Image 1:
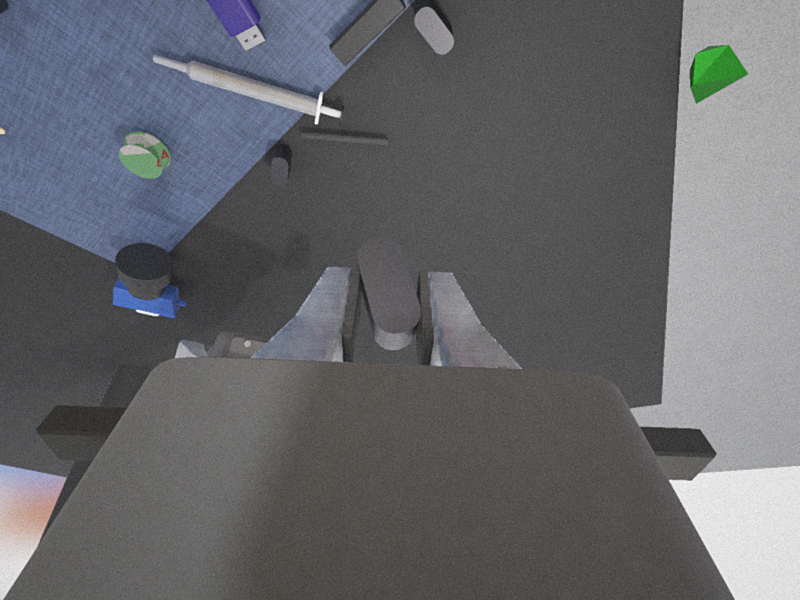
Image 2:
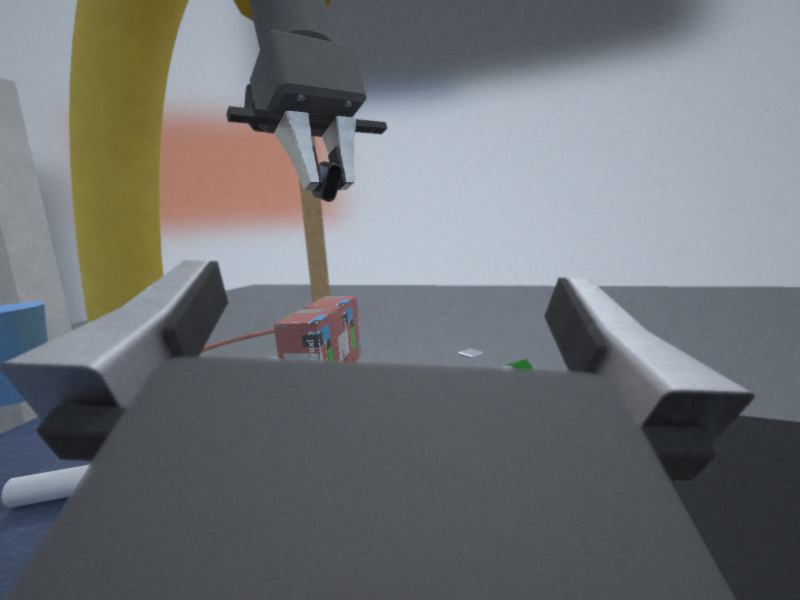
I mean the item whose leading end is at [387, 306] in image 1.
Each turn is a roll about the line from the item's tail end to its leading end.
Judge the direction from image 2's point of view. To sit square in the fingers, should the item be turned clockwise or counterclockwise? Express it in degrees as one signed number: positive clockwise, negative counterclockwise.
-17

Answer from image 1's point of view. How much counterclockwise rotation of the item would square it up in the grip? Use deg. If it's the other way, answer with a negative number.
-17
